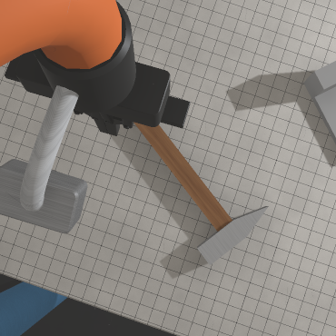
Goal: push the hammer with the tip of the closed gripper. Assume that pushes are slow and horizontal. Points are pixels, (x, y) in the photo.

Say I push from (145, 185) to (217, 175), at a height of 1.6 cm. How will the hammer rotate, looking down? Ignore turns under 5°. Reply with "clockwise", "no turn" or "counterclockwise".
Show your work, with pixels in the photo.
In the photo, it goes mostly right.
The center of mass is at (222, 227).
The push's line passes above the center of mass.
Pushing right, above the center of mass, turns it clockwise.
Answer: clockwise
